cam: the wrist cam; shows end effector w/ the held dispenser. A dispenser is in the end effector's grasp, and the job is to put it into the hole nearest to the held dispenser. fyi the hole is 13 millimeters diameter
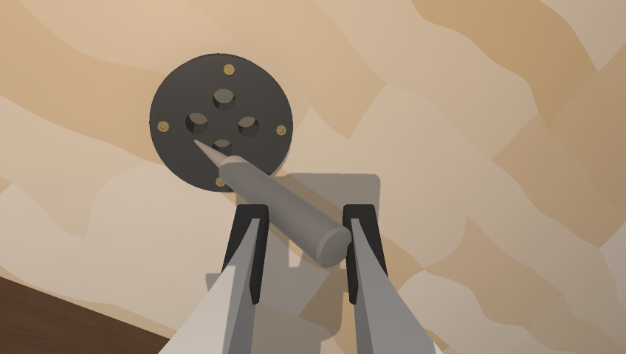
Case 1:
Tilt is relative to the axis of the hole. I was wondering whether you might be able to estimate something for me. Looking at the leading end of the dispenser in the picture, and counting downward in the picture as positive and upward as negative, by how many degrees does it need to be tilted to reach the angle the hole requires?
+3°
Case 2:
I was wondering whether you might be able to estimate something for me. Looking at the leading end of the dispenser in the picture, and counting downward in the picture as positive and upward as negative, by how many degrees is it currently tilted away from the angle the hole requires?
-3°
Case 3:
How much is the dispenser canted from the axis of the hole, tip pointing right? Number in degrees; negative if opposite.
-22
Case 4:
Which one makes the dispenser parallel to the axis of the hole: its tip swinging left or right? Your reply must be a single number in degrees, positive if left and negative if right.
-22
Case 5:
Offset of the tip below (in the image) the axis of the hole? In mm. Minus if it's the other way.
6.6
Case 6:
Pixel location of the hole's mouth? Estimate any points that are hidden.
x=196, y=123
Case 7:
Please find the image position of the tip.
x=195, y=141
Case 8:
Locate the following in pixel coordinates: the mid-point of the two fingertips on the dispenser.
x=305, y=213
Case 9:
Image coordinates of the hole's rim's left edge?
x=185, y=124
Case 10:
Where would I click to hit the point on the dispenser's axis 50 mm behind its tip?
x=232, y=169
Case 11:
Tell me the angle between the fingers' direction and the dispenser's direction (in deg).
38°
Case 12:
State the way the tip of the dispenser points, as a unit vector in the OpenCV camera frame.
[-0.58, -0.33, 0.75]
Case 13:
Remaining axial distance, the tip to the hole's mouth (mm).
Can't tell exactly from nearly end-on: probably 0 to 24 mm. A look from the side would settle it.
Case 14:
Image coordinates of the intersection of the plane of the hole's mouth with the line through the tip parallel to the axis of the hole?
x=197, y=134
